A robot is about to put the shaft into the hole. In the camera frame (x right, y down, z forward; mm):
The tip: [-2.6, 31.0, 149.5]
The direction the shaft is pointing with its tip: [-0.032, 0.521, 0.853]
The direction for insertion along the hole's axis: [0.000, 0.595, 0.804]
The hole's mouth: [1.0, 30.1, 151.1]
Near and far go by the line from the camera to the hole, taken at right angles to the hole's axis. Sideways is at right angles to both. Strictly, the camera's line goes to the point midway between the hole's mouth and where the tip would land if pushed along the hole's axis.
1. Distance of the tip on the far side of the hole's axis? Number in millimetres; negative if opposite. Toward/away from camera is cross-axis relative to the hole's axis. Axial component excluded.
-2

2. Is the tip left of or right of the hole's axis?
left

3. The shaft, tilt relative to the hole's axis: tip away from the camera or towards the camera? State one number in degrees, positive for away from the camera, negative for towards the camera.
5

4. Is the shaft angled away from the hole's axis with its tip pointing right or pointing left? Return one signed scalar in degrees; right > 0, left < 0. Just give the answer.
-2
